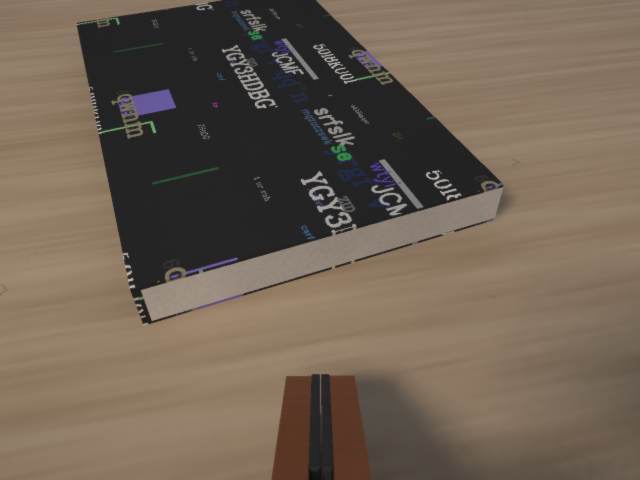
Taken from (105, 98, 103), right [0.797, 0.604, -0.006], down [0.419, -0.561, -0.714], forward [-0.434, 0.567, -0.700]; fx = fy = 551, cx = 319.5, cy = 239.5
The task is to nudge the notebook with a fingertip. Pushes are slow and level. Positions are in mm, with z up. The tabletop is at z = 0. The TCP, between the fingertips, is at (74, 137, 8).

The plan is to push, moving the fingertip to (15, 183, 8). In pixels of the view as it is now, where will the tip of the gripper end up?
(249, 179)

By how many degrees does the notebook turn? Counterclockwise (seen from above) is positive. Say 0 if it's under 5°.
0

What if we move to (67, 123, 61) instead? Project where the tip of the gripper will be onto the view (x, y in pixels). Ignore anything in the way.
(183, 244)

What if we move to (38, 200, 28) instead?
(353, 117)

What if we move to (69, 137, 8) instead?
(299, 404)
